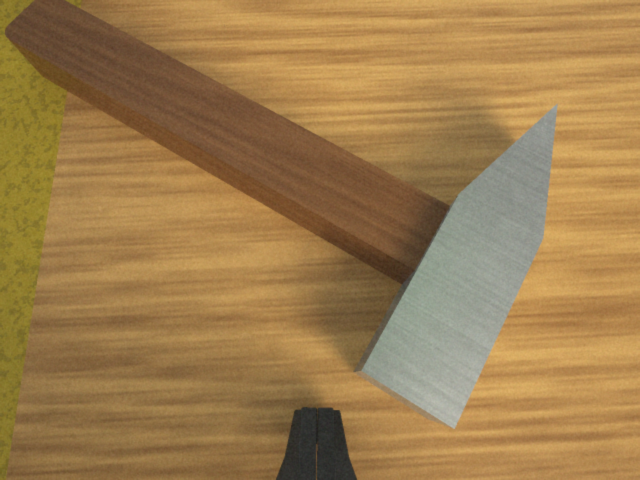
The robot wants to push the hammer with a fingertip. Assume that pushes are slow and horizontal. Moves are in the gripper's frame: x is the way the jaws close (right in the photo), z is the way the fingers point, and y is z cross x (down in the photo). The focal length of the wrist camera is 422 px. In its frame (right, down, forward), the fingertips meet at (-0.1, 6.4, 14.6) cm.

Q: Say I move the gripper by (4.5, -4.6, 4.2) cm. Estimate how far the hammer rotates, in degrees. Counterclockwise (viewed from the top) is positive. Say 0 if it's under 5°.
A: 0
